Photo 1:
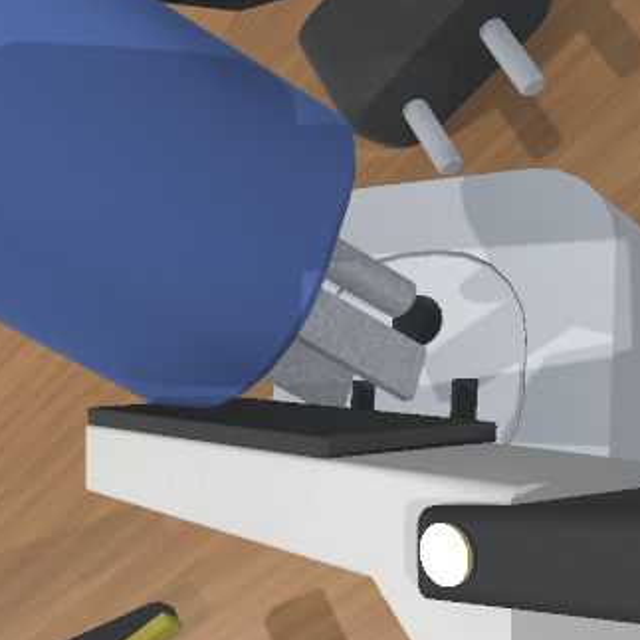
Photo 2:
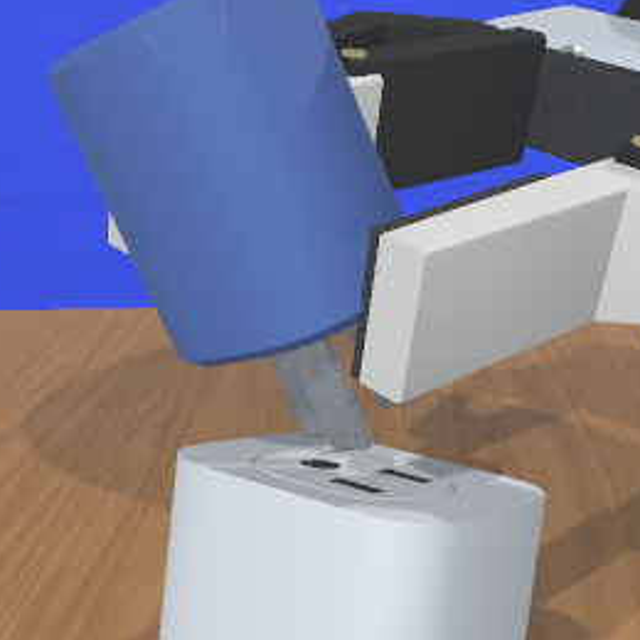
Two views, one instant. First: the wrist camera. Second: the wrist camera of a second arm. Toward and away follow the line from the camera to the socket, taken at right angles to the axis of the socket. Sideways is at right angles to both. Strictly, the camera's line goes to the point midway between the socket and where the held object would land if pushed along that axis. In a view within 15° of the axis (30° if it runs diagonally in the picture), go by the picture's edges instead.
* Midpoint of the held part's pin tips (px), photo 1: [392, 345]
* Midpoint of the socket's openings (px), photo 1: [413, 369]
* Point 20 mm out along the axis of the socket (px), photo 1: [329, 333]
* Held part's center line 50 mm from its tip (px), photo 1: [22, 131]
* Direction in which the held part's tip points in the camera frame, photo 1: [0.85, 0.46, 0.27]
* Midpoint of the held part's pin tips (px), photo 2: [349, 429]
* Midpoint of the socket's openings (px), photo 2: [352, 472]
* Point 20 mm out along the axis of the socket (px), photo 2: [368, 338]
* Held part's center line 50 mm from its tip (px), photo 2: [210, 112]
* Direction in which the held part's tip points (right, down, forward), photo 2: [0.41, 0.88, 0.24]
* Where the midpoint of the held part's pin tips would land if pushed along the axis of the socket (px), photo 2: [344, 470]
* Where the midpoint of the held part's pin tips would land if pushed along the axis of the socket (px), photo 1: [416, 356]
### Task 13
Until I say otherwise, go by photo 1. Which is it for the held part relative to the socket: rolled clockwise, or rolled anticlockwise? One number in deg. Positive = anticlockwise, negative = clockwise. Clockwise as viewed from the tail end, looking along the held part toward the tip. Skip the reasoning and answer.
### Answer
0
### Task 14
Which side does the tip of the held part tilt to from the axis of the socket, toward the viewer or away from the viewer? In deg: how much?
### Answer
Toward, 30°
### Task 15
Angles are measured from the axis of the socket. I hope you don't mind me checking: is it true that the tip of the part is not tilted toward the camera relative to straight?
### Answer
No
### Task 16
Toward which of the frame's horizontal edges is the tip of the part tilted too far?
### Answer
Toward the bottom edge
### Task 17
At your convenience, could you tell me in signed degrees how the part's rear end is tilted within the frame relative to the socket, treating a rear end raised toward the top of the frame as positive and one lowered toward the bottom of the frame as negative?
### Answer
+5°
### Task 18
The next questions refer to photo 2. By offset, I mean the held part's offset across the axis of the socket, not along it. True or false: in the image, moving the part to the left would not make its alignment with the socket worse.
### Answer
False
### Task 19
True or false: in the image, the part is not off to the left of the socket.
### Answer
False
